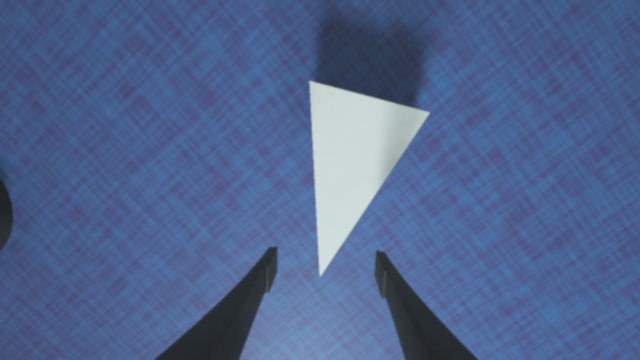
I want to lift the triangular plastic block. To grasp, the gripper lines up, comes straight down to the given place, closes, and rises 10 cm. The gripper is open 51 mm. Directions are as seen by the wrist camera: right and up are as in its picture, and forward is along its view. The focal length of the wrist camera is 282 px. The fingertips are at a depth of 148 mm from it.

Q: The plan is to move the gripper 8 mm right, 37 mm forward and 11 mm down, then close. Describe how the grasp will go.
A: It's held firmly, and lifts cleanly.
